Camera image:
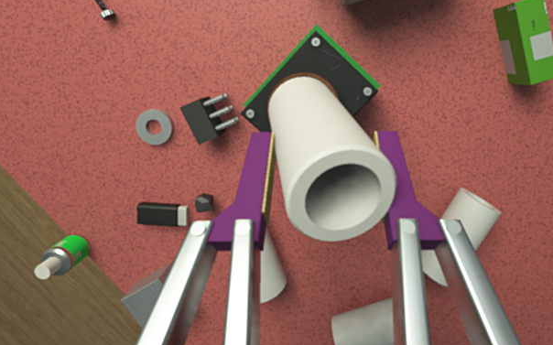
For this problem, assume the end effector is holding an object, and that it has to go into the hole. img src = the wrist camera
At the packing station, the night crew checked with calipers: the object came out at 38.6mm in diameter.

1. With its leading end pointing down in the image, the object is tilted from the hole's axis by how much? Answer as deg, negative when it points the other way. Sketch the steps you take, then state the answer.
Leading end at (302, 109)
50 mm back along its center line: (321, 150)
If it were straight, that would be at (294, 126)
The difference has a component of 25.6 px down in the image
At about 2.3 px/mm, that's 25.6 / 2.3 = 11.1 mm
Its back end leans asin(11.1 / 50) = 13° that way, so its leading end points up in the image
Answer: -13

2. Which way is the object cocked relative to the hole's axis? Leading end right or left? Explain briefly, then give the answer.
Leading end at (302, 109)
50 mm back along its center line: (321, 150)
If it were straight, that would be at (294, 126)
The difference has a component of 27.1 px right
At about 2.36 px/mm, that's 27.1 / 2.36 = 11.5 mm
Its back end leans asin(11.5 / 50) = 13° that way, so its leading end points left
Answer: Left
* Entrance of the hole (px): (303, 109)
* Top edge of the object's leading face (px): (303, 77)
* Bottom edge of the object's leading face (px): (301, 139)
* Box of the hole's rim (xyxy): [270, 76, 336, 141]
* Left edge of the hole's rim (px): (270, 109)
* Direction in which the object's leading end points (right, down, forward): [-0.22, -0.36, 0.91]
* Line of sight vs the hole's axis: 9°
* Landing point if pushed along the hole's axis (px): (303, 107)
